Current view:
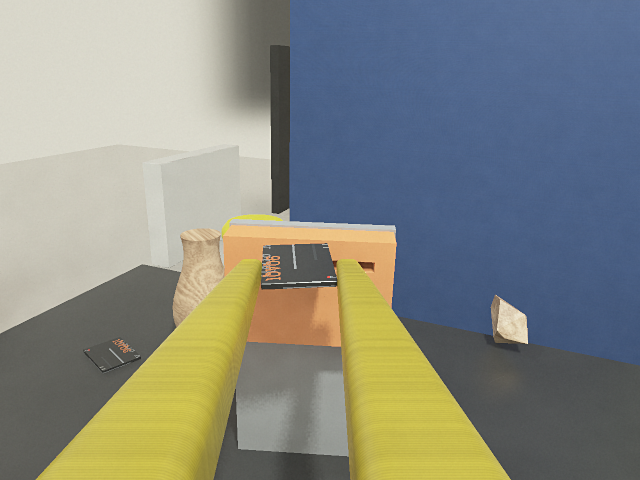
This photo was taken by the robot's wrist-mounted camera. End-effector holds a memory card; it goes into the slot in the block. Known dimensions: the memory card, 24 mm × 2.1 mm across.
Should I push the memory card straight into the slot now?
No. Tilt the memory card's rear end 9° to the left, pivoting on its leading end. Shift the memory card 18.3 mm to the right and 6.4 mm further from the camera. Then slide it straight in.
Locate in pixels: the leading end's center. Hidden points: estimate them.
(295,246)
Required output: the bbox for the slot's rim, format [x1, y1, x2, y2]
[307, 259, 374, 272]
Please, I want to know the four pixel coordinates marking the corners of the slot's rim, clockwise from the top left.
(307,259), (374,262), (373,272), (307,268)
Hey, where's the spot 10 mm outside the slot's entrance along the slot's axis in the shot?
(340,276)
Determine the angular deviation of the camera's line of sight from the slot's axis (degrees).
22
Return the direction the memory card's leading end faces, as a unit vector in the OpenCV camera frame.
[-0.09, -0.37, 0.93]
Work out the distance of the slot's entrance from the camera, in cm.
19.1 cm
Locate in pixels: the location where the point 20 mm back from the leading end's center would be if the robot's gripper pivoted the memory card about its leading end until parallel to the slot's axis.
(288,266)
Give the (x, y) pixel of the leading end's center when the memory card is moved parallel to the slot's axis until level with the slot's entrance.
(297,241)
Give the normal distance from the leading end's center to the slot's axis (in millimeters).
19.4
